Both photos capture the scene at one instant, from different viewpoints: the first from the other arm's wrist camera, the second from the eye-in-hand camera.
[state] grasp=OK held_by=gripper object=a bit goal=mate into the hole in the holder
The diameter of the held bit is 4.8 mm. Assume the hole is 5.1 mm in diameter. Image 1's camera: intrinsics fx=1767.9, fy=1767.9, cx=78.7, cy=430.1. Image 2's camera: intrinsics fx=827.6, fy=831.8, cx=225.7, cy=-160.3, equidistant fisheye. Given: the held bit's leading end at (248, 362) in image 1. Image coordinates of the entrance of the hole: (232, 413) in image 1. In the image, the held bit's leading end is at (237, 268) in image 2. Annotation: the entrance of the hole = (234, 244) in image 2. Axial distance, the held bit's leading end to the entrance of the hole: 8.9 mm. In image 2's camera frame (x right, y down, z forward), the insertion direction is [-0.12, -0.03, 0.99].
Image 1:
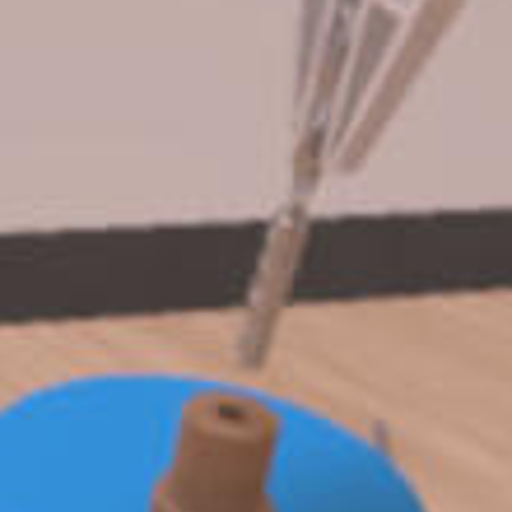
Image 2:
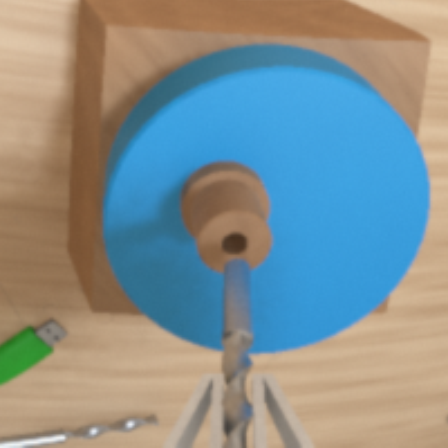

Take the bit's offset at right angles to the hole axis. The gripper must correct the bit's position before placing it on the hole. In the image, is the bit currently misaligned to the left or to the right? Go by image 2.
To the left
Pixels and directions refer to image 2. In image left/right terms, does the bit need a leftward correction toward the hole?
No
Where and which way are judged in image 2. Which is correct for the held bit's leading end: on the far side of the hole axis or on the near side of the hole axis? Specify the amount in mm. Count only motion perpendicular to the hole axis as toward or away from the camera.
0.0 mm
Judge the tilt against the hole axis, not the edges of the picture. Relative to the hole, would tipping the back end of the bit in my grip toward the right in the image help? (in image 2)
Yes
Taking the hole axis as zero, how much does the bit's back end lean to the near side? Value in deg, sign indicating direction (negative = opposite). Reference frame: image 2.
3
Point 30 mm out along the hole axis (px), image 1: (272, 226)
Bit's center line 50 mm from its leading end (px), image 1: (343, 46)
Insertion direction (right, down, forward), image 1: [-0.15, 0.86, 0.49]
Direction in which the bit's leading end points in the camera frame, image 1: [-0.19, 0.79, 0.59]
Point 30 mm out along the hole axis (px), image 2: (258, 330)
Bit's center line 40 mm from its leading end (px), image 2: (237, 399)
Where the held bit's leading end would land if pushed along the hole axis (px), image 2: (231, 245)
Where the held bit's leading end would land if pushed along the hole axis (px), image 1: (236, 415)
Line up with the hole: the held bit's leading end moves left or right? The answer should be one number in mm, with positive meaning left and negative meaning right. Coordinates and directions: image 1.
0.6
